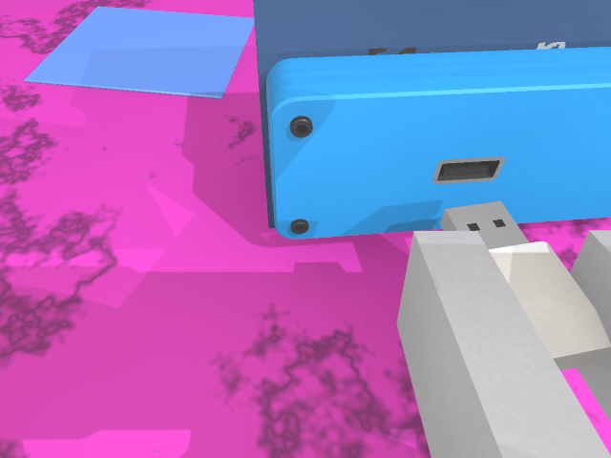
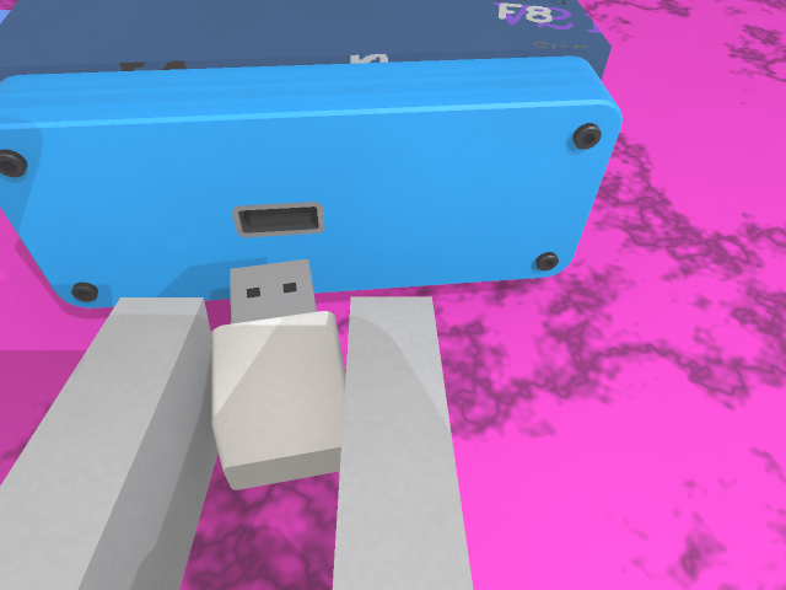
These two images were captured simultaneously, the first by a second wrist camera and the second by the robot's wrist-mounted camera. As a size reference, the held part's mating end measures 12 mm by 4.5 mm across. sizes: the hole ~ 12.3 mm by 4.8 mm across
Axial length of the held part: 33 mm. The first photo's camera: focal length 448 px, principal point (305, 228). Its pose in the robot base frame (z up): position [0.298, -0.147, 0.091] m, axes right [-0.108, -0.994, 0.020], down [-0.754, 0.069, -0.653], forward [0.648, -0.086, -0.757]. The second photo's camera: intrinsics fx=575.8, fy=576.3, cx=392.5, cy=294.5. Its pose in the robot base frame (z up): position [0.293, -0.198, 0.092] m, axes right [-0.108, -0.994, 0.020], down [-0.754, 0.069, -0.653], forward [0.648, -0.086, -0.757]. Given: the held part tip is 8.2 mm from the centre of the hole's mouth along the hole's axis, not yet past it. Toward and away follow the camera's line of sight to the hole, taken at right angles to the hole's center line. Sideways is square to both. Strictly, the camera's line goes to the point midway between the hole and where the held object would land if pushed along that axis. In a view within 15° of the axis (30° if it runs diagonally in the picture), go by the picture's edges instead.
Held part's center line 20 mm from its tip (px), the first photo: (520, 295)
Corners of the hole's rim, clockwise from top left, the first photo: (442, 163), (500, 160), (492, 177), (436, 181)
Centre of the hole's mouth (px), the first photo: (468, 170)

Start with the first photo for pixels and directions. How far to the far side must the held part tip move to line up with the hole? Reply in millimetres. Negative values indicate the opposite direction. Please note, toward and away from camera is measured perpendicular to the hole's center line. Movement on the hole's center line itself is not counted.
-2.1

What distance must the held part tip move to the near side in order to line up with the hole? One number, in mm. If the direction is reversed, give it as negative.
2.1
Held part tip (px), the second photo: (271, 272)
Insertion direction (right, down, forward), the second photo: [-0.11, -0.75, 0.65]
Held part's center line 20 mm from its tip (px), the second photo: (281, 380)
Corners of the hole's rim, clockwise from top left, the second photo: (237, 210), (316, 206), (319, 228), (243, 233)

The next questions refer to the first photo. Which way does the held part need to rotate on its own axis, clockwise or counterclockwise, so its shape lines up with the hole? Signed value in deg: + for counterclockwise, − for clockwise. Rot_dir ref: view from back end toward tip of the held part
0
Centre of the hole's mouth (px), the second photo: (279, 219)
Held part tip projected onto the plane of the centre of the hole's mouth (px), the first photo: (456, 183)
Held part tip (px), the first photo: (469, 211)
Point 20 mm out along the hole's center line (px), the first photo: (506, 246)
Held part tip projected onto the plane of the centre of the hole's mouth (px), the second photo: (272, 236)
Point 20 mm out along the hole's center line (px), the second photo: (276, 316)

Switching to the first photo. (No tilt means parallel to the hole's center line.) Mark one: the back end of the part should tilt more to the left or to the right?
left

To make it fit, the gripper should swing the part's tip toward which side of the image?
Right
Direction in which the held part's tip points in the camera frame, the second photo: [-0.20, -0.74, 0.64]
